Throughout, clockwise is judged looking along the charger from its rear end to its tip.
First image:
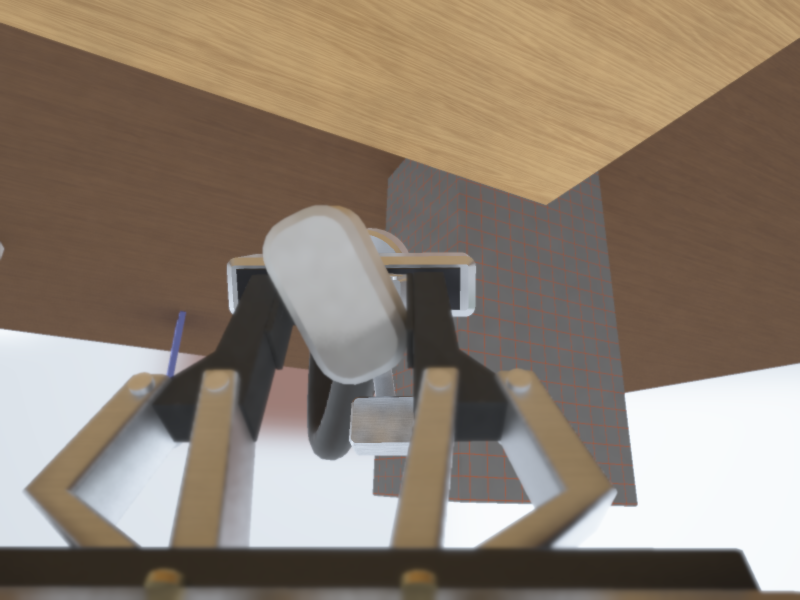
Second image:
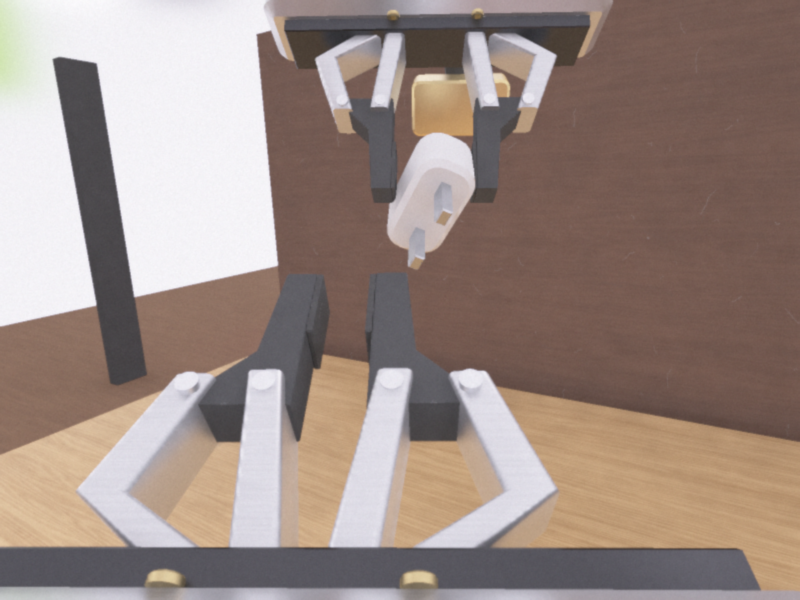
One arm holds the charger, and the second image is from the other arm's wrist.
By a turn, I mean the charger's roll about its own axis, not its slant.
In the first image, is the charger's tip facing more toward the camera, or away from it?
Away
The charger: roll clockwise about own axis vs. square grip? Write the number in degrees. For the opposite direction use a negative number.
-25
